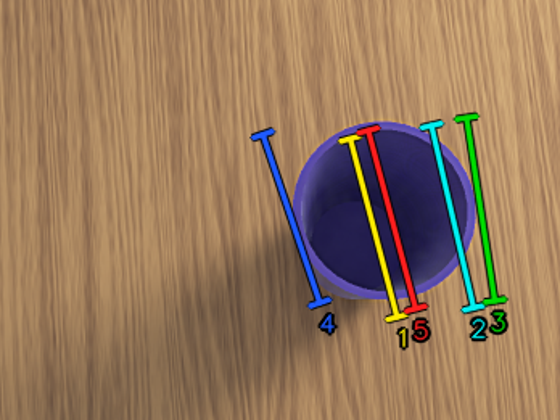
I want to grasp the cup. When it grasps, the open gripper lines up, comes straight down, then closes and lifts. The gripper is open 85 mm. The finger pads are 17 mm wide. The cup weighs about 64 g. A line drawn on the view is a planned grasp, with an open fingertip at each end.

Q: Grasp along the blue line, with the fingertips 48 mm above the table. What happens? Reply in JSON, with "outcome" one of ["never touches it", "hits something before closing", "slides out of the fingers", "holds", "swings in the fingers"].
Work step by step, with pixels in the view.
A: Open fingertips: (262, 134) and (319, 302)
Way in: a finger hits the cup at (348, 285).
Answer: {"outcome": "hits something before closing"}
